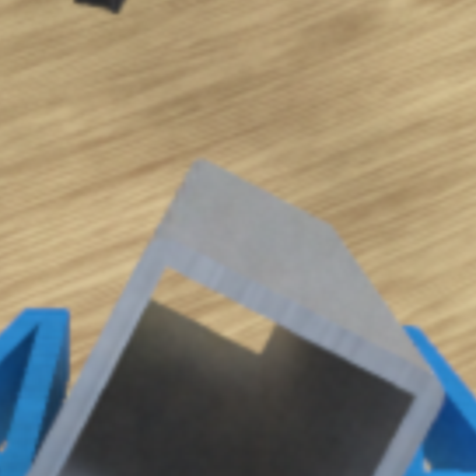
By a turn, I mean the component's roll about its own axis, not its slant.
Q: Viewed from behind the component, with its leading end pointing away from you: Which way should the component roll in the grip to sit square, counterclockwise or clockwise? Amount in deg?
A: 25 degrees counterclockwise
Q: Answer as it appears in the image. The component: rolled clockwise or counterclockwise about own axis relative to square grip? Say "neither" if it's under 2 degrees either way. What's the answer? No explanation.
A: Clockwise
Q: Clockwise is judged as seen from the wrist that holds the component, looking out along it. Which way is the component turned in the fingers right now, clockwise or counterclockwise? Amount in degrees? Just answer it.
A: 25 degrees clockwise
